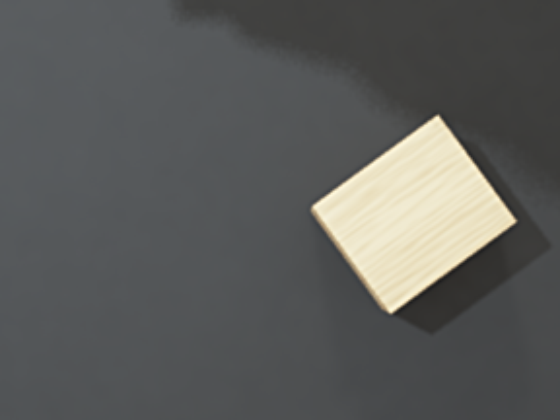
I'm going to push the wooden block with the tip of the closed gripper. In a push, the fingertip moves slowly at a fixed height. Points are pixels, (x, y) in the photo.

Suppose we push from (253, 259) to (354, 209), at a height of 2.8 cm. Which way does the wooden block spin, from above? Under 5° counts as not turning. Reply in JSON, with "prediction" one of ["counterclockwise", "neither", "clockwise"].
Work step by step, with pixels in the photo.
In the photo, it goes mostly right.
The center of mass is at (409, 215).
The push's line passes above the center of mass.
Pushing right, above the center of mass, turns it clockwise.
Answer: {"prediction": "clockwise"}
